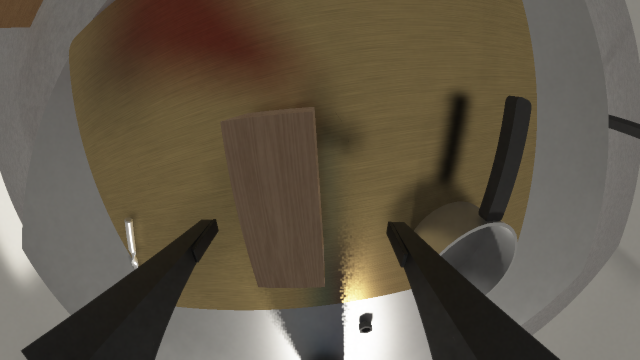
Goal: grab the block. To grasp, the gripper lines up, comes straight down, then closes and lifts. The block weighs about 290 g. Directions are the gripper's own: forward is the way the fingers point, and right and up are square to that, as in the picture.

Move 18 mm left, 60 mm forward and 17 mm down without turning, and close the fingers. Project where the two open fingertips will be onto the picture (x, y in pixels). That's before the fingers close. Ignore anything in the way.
(228, 203) and (343, 205)

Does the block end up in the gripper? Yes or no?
Yes
